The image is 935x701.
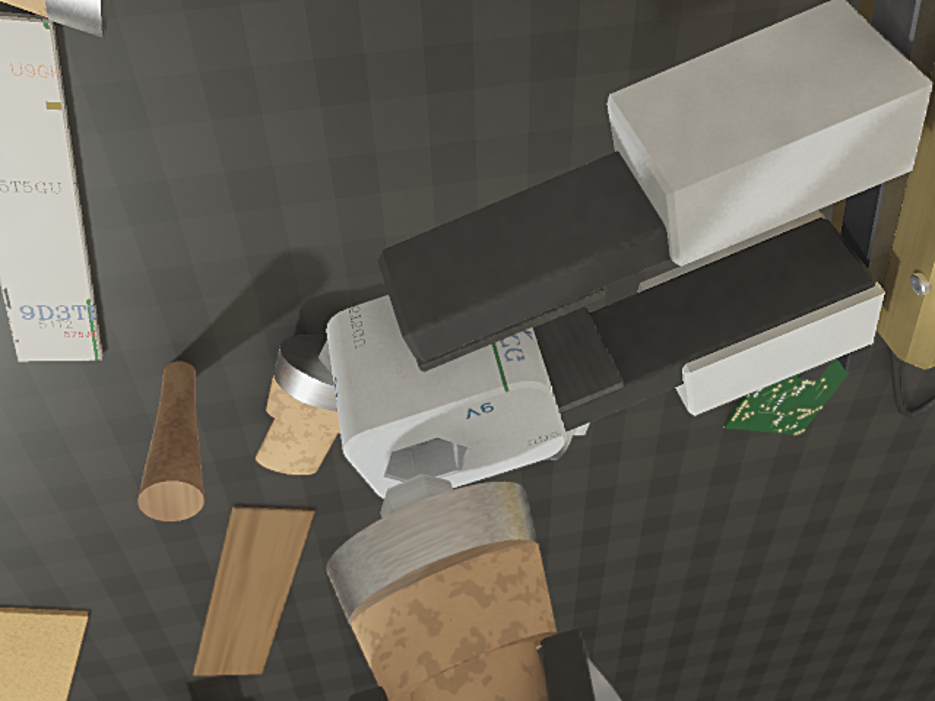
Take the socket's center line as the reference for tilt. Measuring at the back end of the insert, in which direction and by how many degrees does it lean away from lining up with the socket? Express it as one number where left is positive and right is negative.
-7°
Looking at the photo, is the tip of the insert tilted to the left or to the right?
To the left.
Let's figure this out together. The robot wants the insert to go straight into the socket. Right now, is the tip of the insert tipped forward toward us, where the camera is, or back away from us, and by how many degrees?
Back away from us, 2 degrees.
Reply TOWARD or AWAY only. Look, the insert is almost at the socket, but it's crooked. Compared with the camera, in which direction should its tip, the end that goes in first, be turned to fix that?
TOWARD
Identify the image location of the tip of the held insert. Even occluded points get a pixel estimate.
[414, 494]
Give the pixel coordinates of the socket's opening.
[426, 462]
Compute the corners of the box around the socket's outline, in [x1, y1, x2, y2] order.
[386, 440, 467, 483]
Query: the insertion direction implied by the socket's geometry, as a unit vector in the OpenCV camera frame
[-0.20, -0.79, 0.58]
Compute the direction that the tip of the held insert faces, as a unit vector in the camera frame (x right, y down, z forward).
[-0.31, -0.74, 0.60]
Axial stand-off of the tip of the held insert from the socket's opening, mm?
6 mm
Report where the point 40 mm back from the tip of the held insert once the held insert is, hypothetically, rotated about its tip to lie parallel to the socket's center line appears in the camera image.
[453, 700]
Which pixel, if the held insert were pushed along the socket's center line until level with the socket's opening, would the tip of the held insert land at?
[409, 468]
